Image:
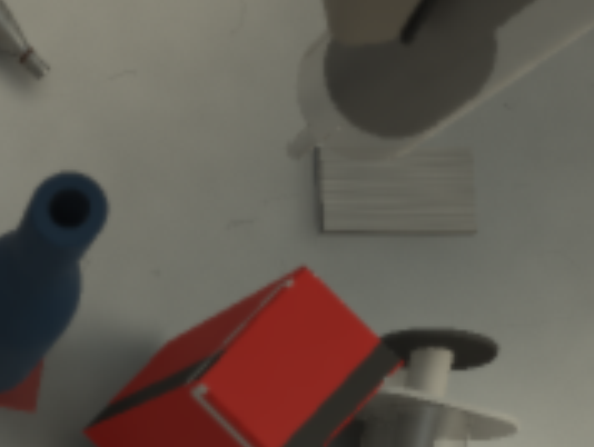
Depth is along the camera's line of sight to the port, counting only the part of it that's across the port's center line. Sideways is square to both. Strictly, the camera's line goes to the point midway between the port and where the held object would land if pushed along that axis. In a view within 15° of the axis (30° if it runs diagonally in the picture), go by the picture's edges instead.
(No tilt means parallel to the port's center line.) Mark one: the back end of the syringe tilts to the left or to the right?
right

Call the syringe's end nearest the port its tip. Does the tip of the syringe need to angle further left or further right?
Further right

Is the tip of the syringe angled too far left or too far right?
Too far left

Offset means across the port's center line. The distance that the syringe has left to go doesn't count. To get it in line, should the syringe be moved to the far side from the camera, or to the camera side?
To the camera side, 27 mm.

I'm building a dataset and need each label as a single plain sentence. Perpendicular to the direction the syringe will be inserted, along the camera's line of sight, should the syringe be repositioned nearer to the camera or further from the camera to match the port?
It should be repositioned nearer to the camera.

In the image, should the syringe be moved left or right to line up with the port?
Left
